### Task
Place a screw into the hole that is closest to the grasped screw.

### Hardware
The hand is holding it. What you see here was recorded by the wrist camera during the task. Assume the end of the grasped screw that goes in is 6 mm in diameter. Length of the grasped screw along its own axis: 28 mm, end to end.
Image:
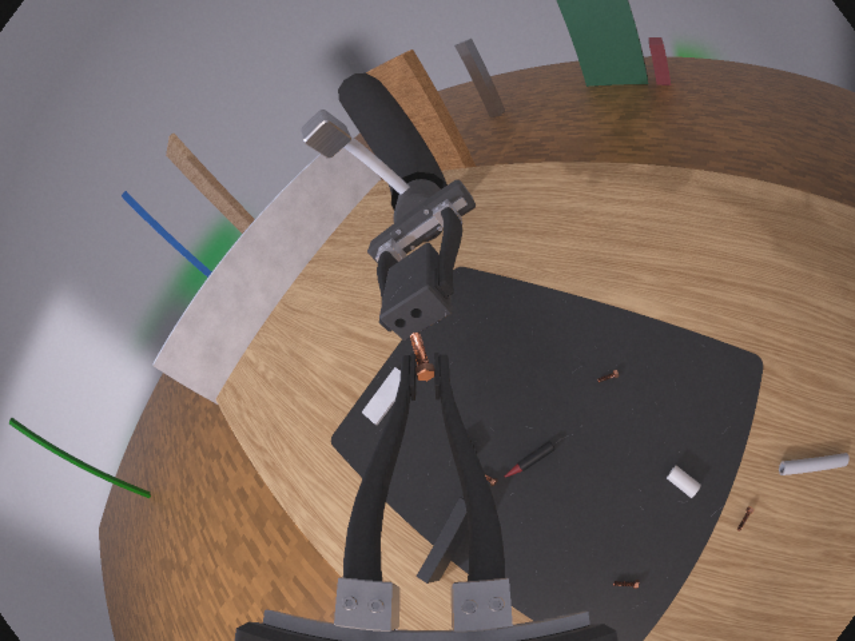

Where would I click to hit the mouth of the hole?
x=416, y=313
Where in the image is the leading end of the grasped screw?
x=415, y=335
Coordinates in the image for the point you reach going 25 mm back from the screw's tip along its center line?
x=425, y=371
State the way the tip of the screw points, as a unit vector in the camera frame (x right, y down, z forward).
[-0.22, -0.70, 0.68]
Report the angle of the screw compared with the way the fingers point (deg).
14°
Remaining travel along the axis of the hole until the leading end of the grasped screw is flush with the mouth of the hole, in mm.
23.1 mm
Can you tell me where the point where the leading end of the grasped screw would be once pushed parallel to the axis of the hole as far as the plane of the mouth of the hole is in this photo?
x=416, y=310
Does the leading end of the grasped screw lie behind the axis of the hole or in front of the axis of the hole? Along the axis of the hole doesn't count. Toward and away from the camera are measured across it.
in front
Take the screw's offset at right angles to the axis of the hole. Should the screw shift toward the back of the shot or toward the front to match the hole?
Toward the back
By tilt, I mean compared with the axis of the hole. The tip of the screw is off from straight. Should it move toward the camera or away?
away
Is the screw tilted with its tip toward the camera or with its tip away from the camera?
It's tilted 6° with its tip toward the camera.
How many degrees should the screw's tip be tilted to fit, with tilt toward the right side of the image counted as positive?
13°
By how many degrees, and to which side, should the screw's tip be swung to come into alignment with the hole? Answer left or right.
13 degrees, right
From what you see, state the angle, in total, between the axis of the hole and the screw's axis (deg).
14°
